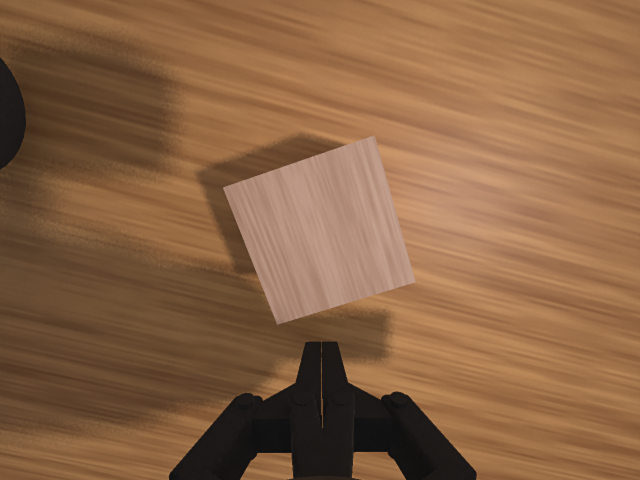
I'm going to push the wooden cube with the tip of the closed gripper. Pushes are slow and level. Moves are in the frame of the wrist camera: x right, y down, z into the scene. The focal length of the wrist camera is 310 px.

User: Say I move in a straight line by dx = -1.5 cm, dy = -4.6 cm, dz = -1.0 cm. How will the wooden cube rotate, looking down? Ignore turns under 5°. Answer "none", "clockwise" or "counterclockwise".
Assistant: clockwise

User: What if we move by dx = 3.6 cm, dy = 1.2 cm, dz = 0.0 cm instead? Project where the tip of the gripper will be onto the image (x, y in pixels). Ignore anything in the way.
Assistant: [418, 385]

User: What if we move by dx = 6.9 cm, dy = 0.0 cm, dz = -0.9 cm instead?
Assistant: [522, 364]

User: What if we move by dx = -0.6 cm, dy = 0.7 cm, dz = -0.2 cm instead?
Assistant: [304, 375]

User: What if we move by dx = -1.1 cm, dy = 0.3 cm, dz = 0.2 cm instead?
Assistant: [292, 359]

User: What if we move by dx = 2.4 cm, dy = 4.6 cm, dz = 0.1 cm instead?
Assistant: [385, 475]
